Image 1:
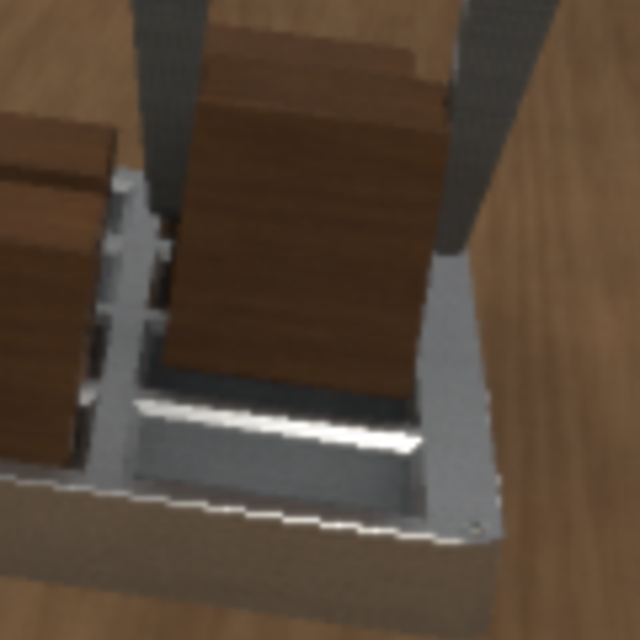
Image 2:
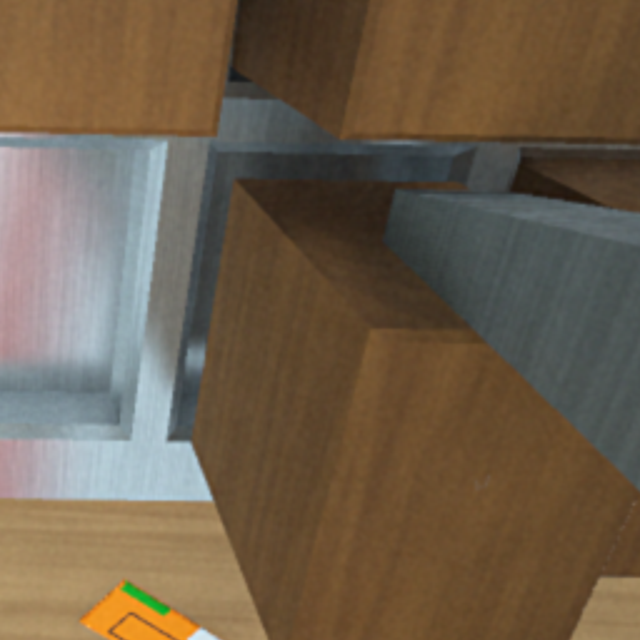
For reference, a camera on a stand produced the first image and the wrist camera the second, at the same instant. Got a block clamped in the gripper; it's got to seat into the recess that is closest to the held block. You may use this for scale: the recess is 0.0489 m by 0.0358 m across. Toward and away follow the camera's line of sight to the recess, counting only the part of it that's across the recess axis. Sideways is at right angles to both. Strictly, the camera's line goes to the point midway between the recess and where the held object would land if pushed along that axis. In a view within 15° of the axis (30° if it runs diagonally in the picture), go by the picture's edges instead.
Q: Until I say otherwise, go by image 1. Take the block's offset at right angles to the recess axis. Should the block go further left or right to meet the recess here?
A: left
